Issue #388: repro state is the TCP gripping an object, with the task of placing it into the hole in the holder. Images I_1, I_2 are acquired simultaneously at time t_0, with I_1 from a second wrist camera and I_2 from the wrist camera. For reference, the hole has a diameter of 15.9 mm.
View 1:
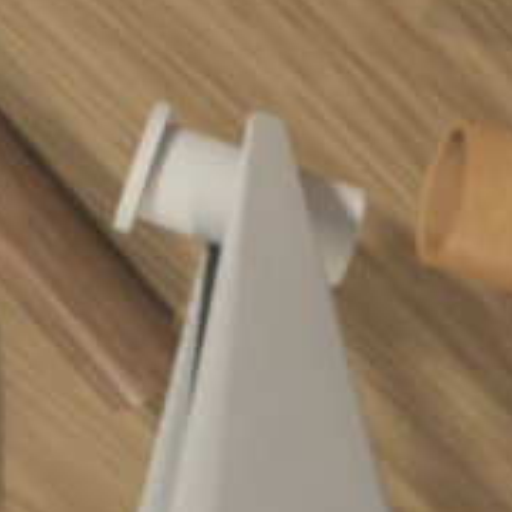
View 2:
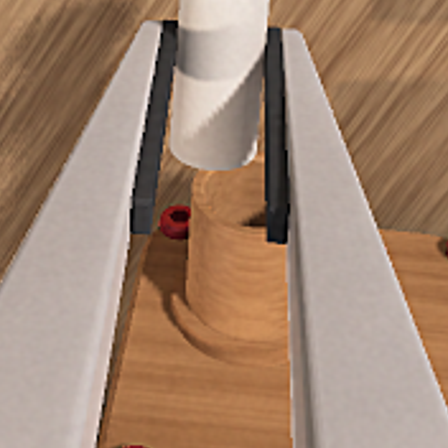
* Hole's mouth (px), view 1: (441,188)
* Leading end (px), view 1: (348,237)
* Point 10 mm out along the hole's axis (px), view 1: (369,166)
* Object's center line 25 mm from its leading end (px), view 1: (163,172)
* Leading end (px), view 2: (213,146)
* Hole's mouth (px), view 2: (258,190)
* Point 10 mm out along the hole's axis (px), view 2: (262,129)
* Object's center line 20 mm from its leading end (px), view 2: (223,11)
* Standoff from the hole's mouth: 10.9 mm
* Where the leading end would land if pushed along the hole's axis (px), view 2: (208,215)
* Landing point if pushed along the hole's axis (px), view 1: (430,261)
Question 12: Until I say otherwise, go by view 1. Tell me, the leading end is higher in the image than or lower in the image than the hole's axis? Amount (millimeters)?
Lower, 9.2 mm
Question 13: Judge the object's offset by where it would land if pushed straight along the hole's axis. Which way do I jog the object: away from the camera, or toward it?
away
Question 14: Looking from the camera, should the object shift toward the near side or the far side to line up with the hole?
Far side
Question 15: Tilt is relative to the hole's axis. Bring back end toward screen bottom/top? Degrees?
Toward screen bottom, 2.3°
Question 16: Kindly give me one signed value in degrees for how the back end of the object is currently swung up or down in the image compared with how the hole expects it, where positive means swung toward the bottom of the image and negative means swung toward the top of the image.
-2.3°
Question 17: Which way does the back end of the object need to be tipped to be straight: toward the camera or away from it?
The back end needs to be tipped toward the camera.
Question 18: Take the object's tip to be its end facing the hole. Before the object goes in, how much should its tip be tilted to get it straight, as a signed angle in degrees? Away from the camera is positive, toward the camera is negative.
+3.2°
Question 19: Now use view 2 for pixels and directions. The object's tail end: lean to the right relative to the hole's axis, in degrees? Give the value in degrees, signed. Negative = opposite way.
0.5
